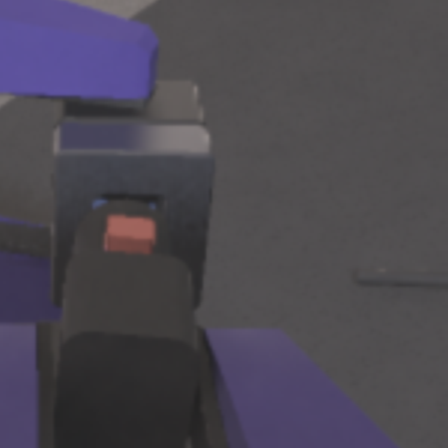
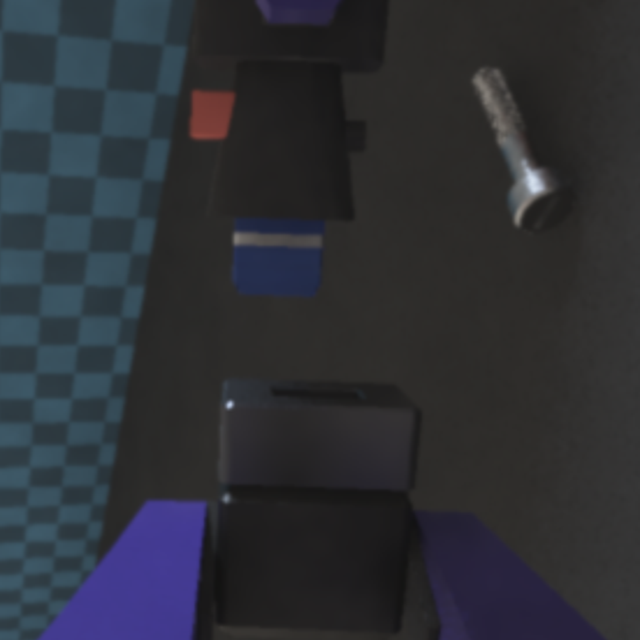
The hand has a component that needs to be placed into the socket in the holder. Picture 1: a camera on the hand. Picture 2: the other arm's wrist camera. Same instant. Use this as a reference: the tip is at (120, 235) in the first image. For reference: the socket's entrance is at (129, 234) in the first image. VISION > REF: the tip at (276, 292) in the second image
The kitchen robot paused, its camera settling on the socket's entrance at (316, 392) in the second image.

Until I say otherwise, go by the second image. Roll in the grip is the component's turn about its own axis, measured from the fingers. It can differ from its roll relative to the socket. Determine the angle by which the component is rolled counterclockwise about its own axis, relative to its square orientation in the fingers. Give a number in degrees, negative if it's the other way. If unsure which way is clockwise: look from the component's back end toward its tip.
-3

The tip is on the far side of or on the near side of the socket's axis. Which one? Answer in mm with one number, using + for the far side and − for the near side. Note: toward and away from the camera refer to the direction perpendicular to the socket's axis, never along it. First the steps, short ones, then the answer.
The second image: tip at (276, 292), socket at (316, 392)
The first image: tip at (120, 235), socket at (129, 234)
Let g be the gap along the axis, d the offset away from the second image's camera, and s the offset to the right in the second image
s ≈ -4.9 mm
In the second image it looks 10.3 mm out along the axis: 0.99 g + 0.15 d = 10.3
In the first image it looks -1.0 mm across the axis (right is positive): 0.98 d - 0.21 s = -1.0
Solving: g = 10.7 mm, d = -2.1 mm
=> -2.1
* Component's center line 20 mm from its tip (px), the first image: (120, 327)
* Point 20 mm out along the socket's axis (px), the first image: (138, 318)
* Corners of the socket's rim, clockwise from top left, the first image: (100, 195), (164, 196), (158, 272), (96, 270)
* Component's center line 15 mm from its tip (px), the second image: (284, 141)
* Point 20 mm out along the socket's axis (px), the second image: (328, 203)
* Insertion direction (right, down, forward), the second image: [-0.03, 0.95, 0.30]
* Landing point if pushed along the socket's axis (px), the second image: (271, 393)
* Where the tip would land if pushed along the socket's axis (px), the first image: (116, 194)

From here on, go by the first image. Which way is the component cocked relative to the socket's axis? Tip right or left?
Right
